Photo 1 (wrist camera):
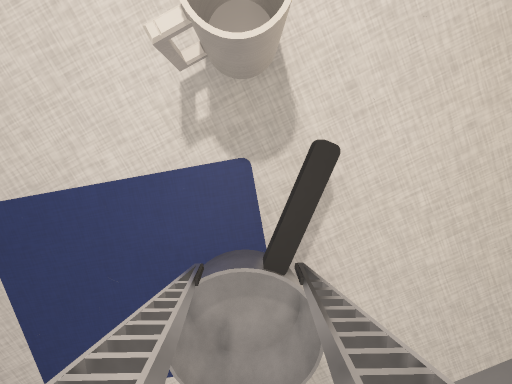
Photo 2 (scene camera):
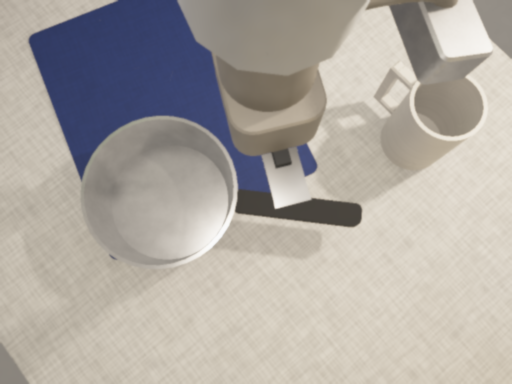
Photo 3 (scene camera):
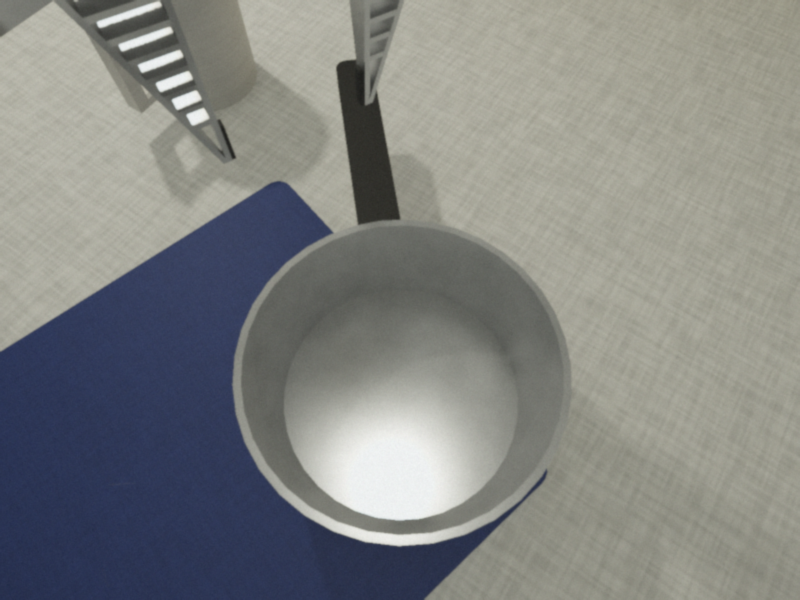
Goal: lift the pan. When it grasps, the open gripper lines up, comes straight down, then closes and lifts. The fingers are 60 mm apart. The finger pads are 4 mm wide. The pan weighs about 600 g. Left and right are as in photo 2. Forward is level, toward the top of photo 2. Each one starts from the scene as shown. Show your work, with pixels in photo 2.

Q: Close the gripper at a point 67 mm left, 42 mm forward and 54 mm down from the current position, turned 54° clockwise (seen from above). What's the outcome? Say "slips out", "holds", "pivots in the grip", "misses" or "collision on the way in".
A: Open fingertips: (176, 153) and (216, 109)
Their height above the table: 51 mm
Way in: clear.
The fingers overlap it by 7 mm from their tips.
Width at the pads: 5 mm
Once gripped, the pads press on it about 15° from head-on.
Weight: about 600 g
Center of mass: (173, 198), 71 mm horizontally from the middle of where it's gripped
That's more twist than the pads can resist.
Answer: pivots in the grip

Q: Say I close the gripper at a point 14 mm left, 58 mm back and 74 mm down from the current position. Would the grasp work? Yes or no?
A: Open fingertips: (241, 203) and (255, 261)
Their height above the table: 31 mm
Way in: a finger hits the pan at (236, 192).
Answer: No
